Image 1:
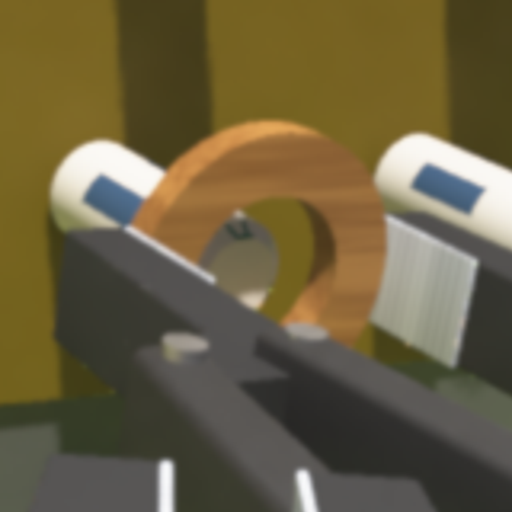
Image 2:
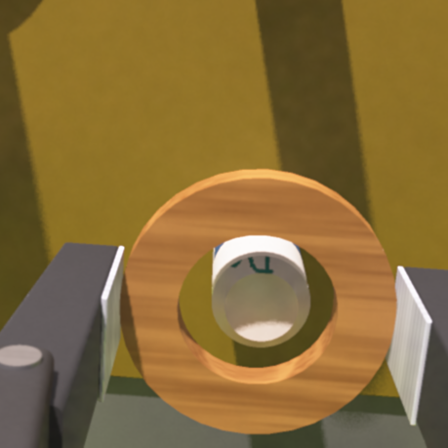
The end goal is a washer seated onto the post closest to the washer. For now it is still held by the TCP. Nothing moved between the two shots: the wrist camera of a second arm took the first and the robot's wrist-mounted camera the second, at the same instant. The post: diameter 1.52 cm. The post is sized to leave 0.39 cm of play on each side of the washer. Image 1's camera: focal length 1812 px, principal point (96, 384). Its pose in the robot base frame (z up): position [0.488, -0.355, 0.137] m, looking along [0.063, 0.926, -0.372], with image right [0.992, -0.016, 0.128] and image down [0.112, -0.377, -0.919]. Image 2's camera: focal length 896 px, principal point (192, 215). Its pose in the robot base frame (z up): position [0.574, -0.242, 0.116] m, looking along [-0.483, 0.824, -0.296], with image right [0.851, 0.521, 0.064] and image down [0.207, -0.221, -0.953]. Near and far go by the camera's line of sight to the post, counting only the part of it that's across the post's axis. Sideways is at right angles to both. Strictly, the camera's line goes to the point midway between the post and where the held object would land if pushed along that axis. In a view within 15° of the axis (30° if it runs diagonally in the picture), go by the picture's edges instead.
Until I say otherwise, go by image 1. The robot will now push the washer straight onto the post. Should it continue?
Yes. It's lined up and straight, so guide it straight on.
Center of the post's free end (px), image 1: (239, 278)
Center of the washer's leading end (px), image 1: (242, 268)
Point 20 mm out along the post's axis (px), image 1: (330, 333)
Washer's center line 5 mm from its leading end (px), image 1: (264, 281)
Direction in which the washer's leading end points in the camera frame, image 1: [-0.50, -0.39, 0.77]
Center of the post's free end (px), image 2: (261, 307)
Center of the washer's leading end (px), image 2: (256, 298)
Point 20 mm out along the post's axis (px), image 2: (267, 367)
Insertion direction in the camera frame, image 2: [0.04, -0.29, 0.96]
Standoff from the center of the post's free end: 2 mm
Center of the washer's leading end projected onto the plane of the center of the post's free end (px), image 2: (255, 294)
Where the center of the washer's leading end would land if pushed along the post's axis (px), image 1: (235, 264)
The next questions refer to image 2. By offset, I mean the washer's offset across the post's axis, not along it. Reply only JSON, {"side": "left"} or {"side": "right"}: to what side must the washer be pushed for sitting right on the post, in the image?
{"side": "right"}
